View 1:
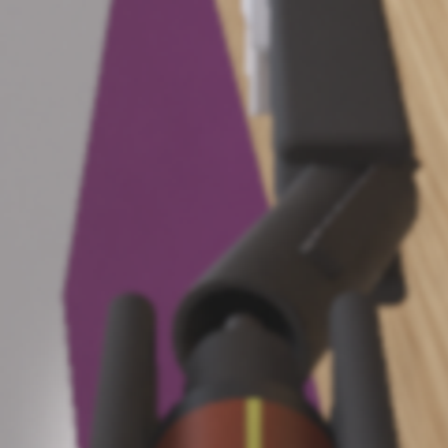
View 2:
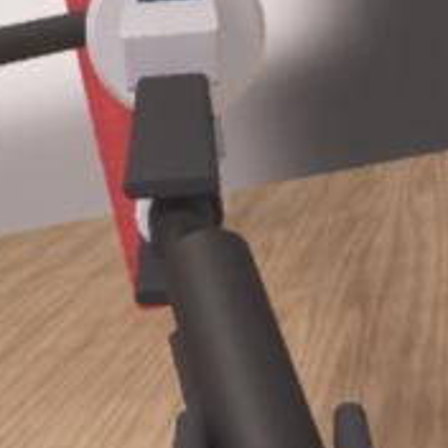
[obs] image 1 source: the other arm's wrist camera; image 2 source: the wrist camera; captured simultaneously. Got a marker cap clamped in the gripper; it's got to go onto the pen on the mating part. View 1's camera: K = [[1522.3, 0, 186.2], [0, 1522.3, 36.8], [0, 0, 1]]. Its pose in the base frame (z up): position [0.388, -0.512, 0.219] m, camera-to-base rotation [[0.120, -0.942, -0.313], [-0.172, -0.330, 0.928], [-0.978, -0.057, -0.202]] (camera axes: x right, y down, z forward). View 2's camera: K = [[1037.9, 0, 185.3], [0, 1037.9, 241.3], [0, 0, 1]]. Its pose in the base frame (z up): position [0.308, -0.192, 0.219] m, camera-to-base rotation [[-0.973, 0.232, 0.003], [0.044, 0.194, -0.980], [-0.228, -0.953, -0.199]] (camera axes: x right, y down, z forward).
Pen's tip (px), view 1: [243, 330]
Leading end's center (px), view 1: [239, 346]
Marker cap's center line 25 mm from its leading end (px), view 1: [305, 266]
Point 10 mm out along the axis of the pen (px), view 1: [243, 279]
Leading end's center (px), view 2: [206, 262]
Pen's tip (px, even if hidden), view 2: [180, 257]
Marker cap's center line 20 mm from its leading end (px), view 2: [233, 344]
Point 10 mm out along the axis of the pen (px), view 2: [180, 281]
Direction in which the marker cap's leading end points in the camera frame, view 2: [-0.20, -0.65, 0.73]
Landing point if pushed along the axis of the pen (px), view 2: [206, 253]
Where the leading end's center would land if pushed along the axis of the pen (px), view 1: [239, 367]
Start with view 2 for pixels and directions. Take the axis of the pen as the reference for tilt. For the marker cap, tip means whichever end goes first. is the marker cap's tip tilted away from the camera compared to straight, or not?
no
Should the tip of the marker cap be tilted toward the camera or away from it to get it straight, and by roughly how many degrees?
Away from the camera, 19°
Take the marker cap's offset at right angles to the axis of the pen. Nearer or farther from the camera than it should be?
nearer
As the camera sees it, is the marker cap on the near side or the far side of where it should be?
the near side
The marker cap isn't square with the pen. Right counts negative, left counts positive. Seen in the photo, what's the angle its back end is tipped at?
-10°
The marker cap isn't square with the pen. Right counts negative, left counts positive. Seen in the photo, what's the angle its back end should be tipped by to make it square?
10°
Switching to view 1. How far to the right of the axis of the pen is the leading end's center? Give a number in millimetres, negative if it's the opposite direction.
-0.4
